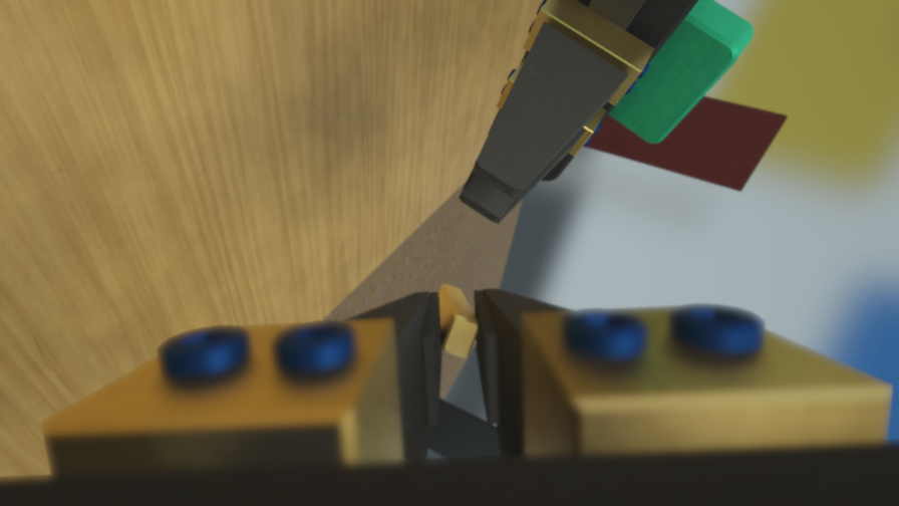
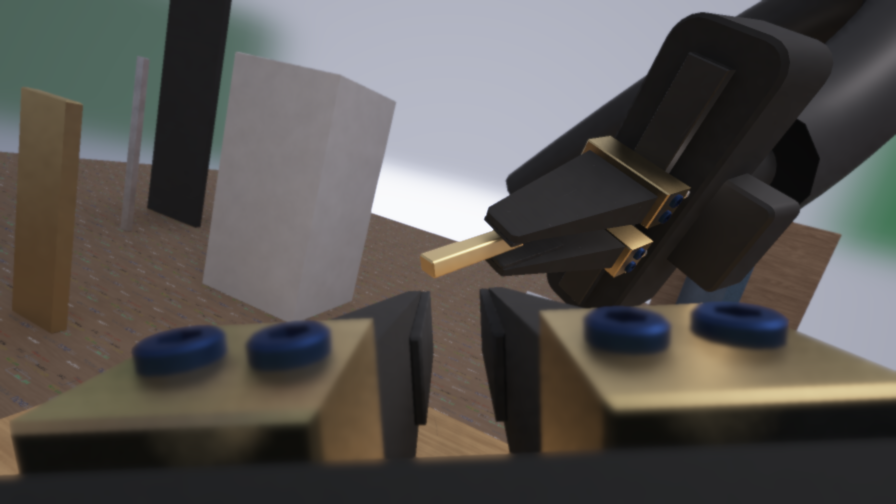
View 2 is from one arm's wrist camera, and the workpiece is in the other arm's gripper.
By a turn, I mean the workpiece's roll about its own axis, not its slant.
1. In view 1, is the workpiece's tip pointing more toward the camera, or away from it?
Away
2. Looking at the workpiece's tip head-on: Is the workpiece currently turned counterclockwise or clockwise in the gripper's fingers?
Counterclockwise
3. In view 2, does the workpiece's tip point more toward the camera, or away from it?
Toward
